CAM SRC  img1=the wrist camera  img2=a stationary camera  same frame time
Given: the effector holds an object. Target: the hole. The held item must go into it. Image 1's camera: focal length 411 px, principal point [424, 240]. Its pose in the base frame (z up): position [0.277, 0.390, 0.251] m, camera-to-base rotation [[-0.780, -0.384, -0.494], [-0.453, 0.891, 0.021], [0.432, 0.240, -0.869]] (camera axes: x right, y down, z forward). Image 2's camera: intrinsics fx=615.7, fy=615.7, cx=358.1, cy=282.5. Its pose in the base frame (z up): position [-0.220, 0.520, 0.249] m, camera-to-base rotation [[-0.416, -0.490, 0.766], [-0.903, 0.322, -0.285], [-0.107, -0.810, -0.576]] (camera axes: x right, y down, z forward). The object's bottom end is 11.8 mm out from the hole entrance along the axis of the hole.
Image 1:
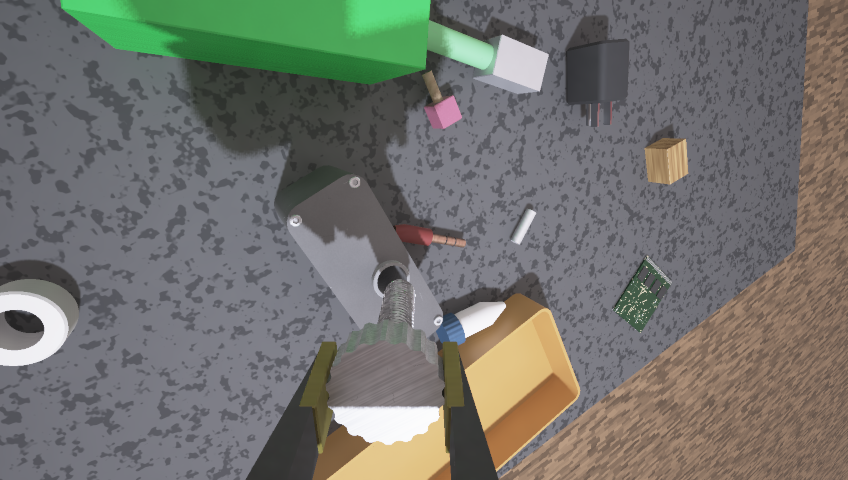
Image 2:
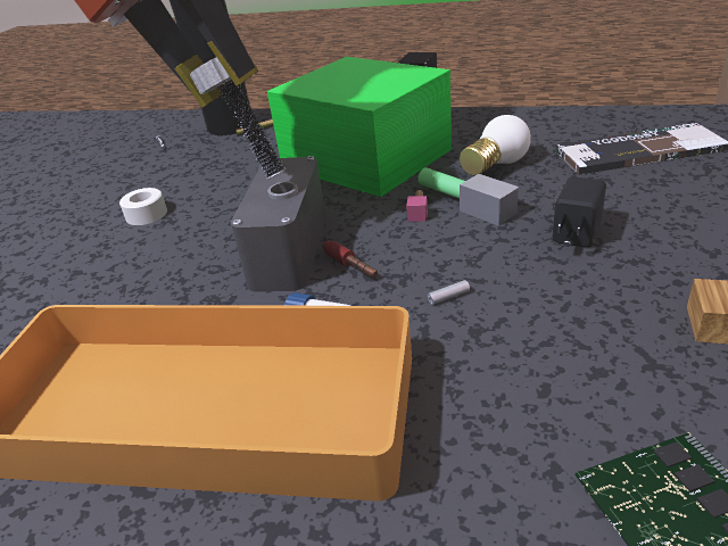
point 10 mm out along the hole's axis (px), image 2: [279, 175]
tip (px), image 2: [276, 174]
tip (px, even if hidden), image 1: [400, 293]
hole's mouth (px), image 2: [282, 188]
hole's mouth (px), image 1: [392, 280]
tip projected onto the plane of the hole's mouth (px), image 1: [391, 285]
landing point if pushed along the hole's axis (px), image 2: [279, 189]
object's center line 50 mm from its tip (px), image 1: [393, 341]
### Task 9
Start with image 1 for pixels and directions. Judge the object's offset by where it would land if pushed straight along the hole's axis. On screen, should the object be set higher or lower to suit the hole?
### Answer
higher
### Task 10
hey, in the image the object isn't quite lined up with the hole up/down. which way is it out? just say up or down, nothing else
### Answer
down
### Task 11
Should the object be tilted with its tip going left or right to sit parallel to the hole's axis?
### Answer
left
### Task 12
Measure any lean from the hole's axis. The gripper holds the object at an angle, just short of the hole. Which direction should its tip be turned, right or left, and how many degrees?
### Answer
Left, 26 degrees
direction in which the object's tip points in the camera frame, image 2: [0.45, 0.85, 0.29]
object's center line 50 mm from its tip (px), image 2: [240, 108]
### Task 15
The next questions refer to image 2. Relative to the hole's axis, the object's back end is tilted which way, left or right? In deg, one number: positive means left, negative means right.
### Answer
17
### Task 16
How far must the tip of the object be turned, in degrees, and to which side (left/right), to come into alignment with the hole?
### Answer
17 degrees, left
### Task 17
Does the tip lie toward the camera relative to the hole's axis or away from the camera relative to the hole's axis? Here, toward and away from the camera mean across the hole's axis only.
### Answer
toward
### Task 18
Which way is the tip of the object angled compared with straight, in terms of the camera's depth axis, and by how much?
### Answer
Toward the camera, 19°
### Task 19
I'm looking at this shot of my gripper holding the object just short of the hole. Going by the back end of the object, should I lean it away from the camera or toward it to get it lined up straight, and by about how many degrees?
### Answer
Toward the camera, 19°
